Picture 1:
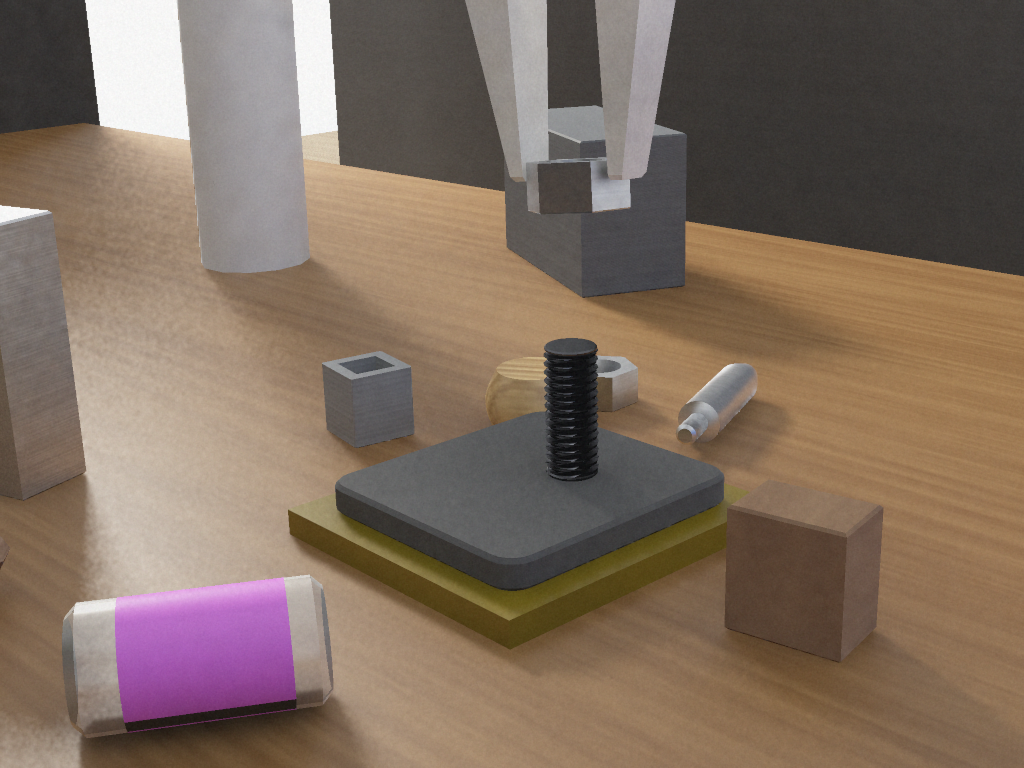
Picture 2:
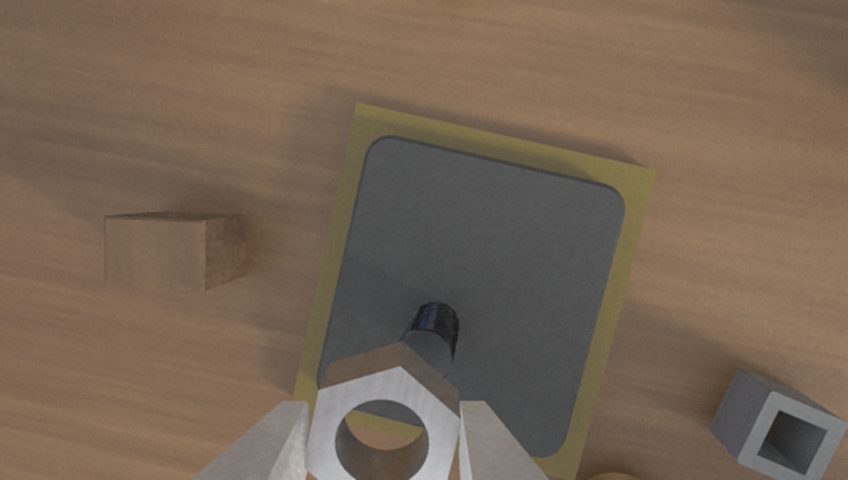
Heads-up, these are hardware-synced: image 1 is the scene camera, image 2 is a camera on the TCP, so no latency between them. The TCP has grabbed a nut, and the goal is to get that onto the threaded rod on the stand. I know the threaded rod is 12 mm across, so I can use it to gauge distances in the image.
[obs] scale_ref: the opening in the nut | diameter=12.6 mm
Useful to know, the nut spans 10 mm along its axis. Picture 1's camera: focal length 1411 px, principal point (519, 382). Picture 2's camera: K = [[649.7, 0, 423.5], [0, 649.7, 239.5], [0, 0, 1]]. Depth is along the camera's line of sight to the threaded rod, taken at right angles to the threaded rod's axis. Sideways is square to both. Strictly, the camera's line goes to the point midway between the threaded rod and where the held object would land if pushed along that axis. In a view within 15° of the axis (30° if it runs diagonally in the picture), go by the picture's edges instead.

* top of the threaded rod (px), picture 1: (570, 345)
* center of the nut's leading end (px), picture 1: (578, 209)
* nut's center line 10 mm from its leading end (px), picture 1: (576, 161)
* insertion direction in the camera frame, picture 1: [0.03, 0.95, 0.32]
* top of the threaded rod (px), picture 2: (423, 358)
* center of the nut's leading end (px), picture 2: (386, 410)
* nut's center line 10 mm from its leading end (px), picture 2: (382, 443)
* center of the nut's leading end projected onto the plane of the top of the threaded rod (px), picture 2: (410, 357)
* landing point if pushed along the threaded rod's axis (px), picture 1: (580, 347)

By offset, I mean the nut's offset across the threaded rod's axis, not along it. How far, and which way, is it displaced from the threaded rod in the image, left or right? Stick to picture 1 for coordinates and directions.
2.1 mm right

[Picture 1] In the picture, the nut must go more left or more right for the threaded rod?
More left

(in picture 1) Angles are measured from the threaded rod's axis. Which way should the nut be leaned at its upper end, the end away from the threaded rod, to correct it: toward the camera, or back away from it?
Toward the camera

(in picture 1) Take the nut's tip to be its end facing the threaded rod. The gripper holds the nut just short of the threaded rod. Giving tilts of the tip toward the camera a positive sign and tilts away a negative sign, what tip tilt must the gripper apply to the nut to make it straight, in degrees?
-7°

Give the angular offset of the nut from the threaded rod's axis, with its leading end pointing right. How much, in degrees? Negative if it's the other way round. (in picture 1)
2

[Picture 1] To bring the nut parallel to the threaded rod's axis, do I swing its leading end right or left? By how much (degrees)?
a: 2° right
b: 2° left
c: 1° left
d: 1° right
b

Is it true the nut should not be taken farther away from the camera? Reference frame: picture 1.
No

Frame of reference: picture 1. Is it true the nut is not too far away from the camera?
Yes

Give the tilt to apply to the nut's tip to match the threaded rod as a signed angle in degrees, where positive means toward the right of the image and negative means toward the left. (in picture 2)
+7°

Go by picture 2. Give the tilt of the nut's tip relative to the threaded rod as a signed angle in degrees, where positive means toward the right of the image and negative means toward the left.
-7°

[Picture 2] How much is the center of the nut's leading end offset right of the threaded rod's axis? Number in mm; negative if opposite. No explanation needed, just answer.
-2.4

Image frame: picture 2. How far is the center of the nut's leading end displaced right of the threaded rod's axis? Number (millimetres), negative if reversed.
-2.4
